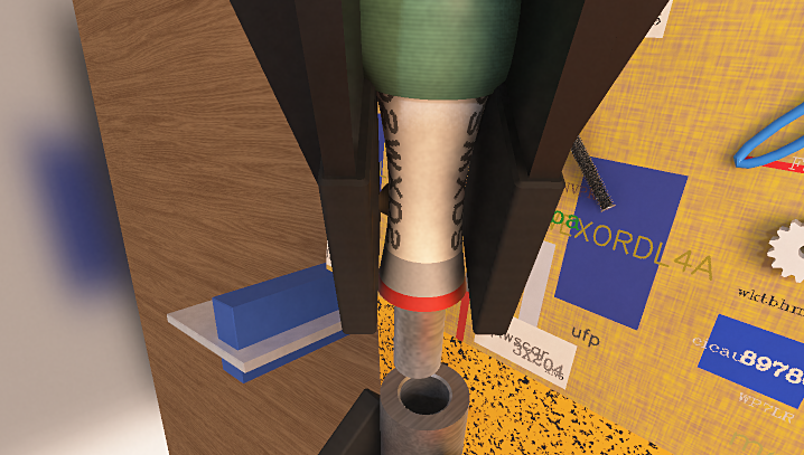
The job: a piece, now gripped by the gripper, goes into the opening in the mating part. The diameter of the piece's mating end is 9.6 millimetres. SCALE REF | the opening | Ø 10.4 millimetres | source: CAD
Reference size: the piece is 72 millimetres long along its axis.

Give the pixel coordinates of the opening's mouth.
(424, 392)
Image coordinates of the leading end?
(417, 362)
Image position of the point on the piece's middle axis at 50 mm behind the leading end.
(430, 113)
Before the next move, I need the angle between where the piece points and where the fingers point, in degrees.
20 degrees
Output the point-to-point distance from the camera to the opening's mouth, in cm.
10.2 cm
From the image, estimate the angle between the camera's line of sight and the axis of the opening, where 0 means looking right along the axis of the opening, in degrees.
41 degrees
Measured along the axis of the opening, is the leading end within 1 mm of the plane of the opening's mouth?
no
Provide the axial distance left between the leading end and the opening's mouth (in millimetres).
6.7 mm
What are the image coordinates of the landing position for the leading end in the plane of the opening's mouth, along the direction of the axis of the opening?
(415, 384)
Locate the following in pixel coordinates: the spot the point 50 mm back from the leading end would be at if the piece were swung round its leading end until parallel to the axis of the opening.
(428, 115)
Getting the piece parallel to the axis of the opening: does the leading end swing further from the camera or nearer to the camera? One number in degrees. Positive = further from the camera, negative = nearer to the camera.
1
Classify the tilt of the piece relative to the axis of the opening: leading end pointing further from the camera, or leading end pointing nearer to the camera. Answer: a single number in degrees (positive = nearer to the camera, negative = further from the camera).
1
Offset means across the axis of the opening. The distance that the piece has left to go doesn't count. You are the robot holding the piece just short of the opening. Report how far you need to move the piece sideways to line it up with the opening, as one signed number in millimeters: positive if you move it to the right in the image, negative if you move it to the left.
+1.9 mm
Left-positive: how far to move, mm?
-1.9 mm
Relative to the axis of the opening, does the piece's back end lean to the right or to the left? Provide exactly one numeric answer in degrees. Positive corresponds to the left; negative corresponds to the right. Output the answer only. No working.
0
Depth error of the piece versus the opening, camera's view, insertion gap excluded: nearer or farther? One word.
farther
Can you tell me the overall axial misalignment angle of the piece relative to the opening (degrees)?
1 degree
